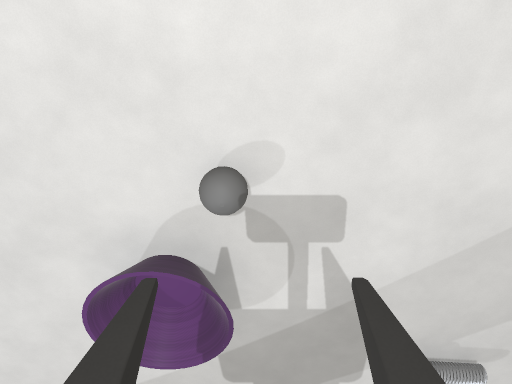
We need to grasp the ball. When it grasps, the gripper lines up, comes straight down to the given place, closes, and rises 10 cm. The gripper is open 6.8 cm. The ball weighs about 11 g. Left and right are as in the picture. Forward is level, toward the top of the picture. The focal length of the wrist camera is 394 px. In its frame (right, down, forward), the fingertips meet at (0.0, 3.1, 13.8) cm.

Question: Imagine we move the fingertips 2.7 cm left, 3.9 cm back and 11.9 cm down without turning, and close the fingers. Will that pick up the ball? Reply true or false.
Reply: true

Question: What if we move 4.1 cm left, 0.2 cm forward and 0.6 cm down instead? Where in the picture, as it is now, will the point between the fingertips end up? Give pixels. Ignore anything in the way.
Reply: (140, 264)

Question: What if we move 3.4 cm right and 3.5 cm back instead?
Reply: (341, 343)

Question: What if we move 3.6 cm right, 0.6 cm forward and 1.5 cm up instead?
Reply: (372, 303)

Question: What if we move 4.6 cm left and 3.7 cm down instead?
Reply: (146, 218)
